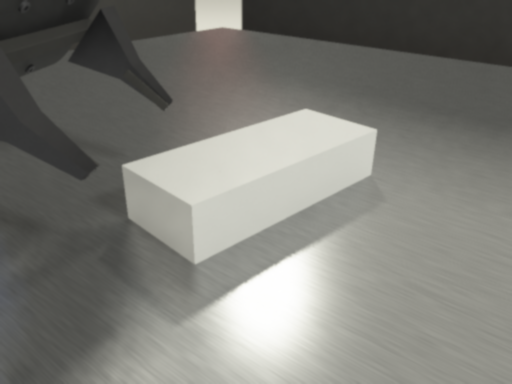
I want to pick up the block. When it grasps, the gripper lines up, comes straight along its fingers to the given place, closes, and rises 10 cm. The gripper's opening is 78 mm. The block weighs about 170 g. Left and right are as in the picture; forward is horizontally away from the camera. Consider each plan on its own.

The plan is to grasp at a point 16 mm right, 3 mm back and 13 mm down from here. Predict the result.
It slips out as the fingers close.

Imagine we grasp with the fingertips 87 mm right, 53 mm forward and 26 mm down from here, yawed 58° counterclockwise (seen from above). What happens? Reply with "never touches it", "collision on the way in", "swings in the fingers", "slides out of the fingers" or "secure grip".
secure grip

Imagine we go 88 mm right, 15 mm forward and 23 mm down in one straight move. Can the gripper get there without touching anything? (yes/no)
no

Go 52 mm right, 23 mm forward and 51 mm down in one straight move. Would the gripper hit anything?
Yes

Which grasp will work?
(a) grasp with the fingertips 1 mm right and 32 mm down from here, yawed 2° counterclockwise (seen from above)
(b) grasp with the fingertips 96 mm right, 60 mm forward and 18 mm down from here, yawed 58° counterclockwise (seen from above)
(b)

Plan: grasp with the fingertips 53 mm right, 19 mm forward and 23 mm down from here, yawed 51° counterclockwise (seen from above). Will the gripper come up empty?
No
